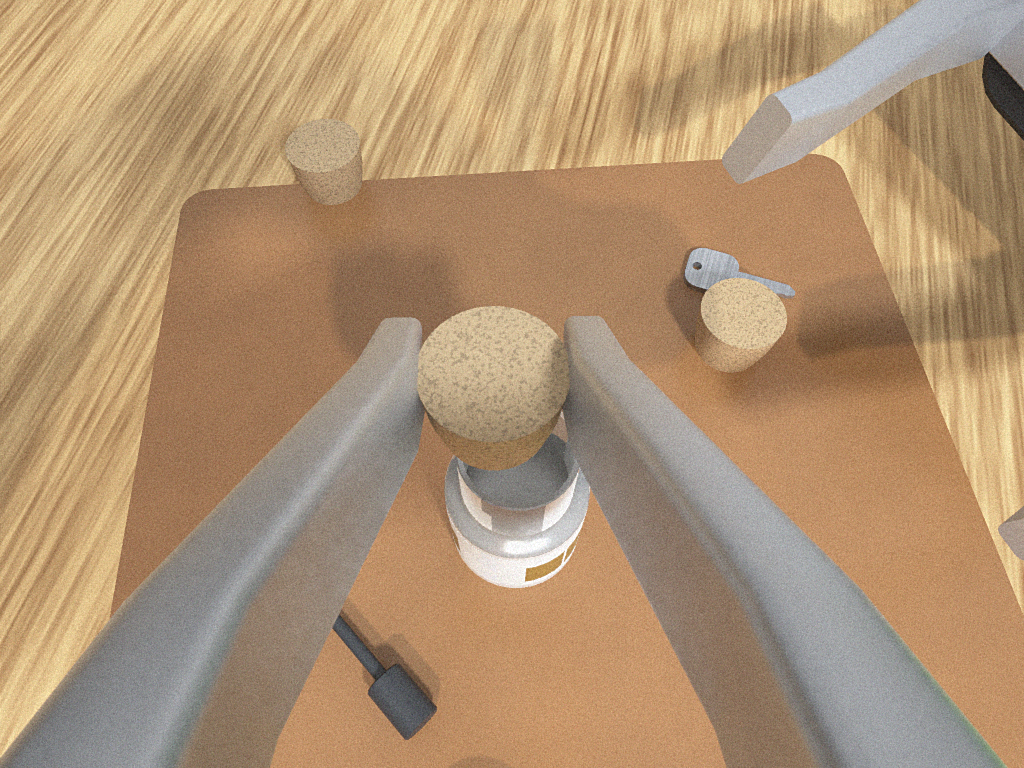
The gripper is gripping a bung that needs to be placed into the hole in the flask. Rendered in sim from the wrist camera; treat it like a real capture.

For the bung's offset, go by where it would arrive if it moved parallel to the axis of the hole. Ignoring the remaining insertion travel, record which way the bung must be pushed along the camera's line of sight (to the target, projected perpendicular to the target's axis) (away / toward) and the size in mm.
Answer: Away, 3.8 mm
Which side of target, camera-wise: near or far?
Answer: Near.
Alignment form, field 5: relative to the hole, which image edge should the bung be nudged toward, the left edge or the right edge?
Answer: Right edge
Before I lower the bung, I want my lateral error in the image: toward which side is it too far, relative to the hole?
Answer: The left.
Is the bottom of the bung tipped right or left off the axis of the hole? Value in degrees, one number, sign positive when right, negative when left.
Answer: 0
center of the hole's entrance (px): (518, 449)
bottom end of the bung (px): (494, 419)
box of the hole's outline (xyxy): [461, 398, 575, 504]
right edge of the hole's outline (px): (575, 449)
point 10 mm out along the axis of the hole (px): (519, 433)
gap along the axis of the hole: 26.6 mm
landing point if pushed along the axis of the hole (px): (496, 462)
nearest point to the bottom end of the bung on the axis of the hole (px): (520, 404)
